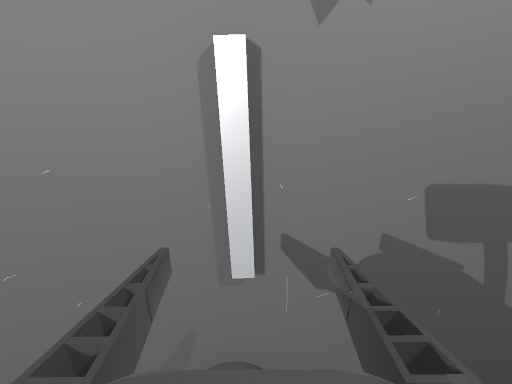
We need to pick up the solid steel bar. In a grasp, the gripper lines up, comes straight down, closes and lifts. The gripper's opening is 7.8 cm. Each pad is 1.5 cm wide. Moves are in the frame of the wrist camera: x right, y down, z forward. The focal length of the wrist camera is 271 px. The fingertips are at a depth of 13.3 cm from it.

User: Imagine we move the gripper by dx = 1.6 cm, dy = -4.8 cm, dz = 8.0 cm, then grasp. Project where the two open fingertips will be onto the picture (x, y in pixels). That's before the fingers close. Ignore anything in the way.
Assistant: (223, 174) and (321, 174)

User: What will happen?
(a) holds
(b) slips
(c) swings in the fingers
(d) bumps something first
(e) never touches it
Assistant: a

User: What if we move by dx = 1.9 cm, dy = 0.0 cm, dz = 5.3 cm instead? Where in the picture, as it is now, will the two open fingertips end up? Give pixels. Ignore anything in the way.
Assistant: (222, 240) and (335, 241)

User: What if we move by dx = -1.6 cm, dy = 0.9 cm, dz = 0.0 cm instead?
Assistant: (137, 278) and (296, 278)
